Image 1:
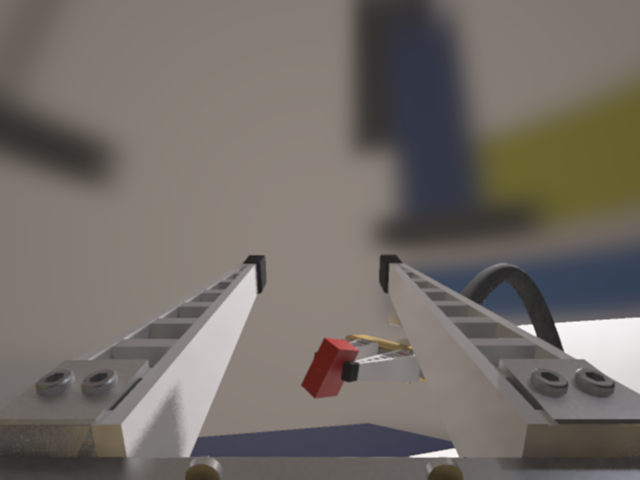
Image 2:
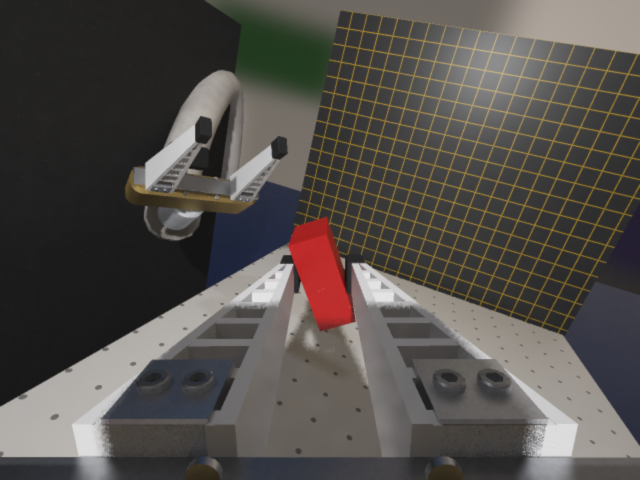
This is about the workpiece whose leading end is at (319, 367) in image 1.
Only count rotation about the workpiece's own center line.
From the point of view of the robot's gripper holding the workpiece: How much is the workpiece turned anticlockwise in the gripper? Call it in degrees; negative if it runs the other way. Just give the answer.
18
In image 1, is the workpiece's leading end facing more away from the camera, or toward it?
toward
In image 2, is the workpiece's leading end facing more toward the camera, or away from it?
away
